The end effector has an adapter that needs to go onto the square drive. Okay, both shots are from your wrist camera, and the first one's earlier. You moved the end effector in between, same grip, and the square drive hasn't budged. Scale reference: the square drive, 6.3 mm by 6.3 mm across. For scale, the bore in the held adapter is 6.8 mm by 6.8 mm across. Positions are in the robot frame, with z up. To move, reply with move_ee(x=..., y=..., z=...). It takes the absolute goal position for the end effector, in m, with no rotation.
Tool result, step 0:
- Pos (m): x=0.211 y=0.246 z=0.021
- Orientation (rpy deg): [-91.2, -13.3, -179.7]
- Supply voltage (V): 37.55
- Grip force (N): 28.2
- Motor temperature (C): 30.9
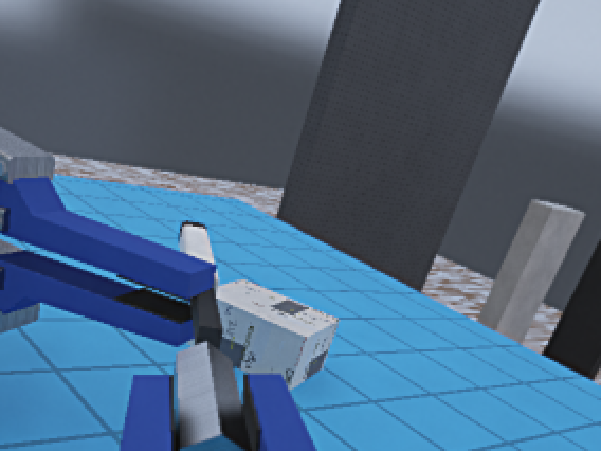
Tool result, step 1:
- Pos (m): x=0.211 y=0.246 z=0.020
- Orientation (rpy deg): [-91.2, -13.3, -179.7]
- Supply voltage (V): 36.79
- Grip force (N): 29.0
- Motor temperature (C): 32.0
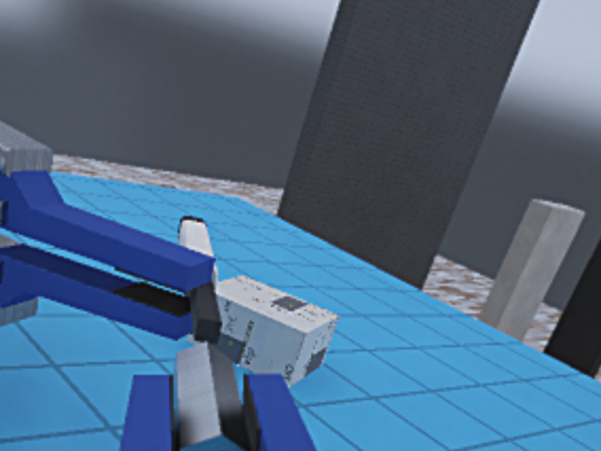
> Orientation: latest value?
[-91.2, -13.3, -179.7]

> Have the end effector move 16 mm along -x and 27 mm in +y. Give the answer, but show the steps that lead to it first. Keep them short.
Now at x=0.211 y=0.246 z=0.020
Move by x=-0.016 y=0.027 z=0.000
x: 0.211 - 0.016 = 0.195
y: 0.246 + 0.027 = 0.273
z: 0.020 + 0.000 = 0.020
=> move_ee(x=0.195, y=0.273, z=0.020)
